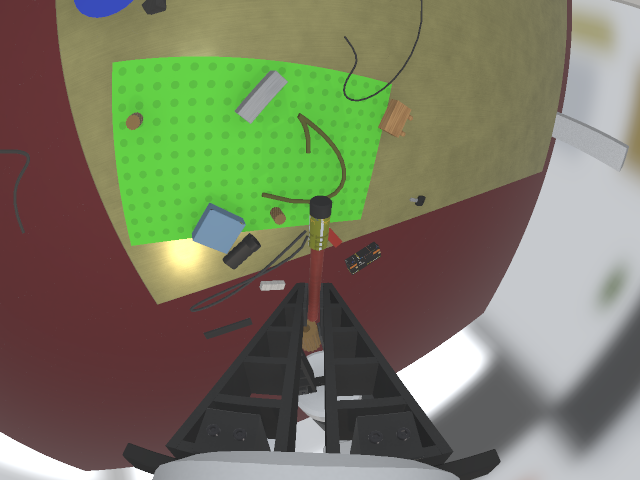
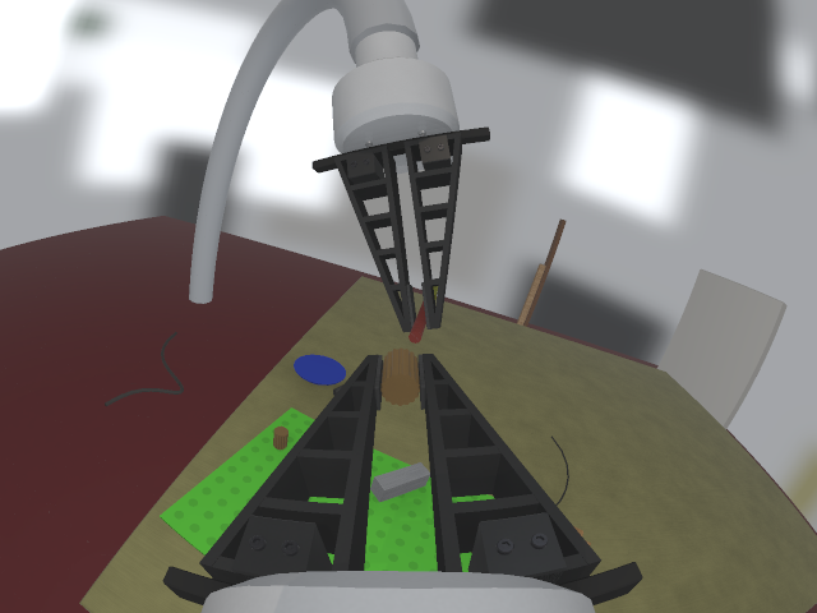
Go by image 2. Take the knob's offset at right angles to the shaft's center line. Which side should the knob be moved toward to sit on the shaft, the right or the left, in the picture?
right
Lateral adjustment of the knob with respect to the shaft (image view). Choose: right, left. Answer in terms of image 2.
Right
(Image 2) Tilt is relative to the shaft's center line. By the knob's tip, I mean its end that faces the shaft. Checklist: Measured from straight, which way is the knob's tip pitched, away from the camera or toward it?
The tip is pitched 4° away from the camera.
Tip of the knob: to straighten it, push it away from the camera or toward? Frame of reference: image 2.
Toward
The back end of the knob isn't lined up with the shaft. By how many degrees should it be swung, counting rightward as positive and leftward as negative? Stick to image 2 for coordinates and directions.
-10°
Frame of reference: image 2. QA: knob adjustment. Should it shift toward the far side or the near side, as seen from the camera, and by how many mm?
Near side, 5.2 mm
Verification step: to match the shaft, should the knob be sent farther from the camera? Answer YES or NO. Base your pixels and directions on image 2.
NO
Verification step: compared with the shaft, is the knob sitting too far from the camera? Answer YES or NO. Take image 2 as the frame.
YES
